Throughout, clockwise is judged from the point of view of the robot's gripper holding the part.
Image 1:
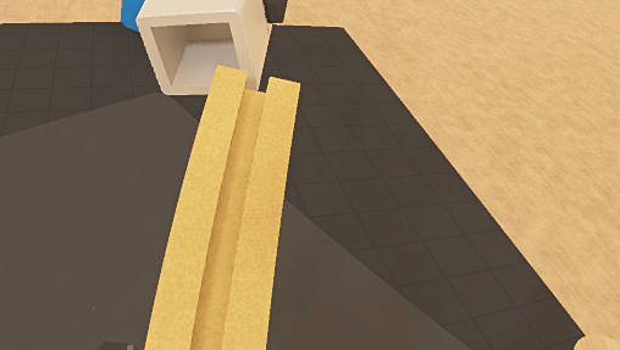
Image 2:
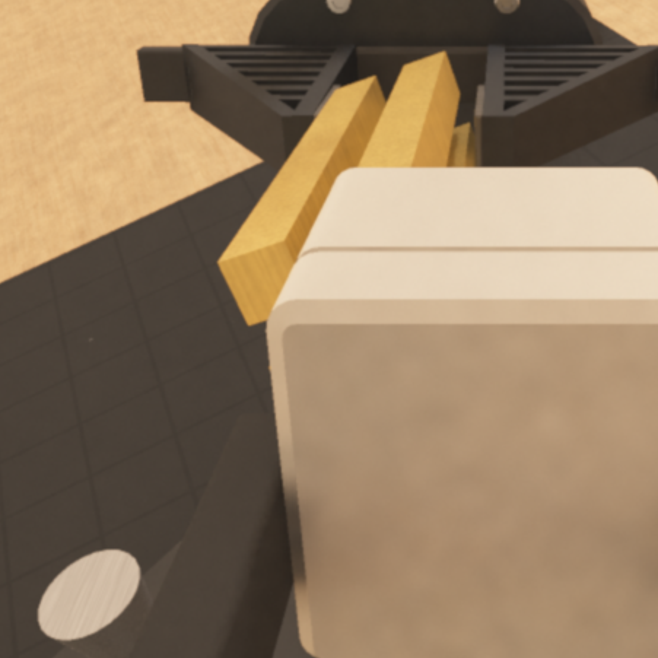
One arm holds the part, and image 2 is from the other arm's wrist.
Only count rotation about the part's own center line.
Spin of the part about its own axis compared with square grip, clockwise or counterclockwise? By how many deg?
Clockwise, 19 deg
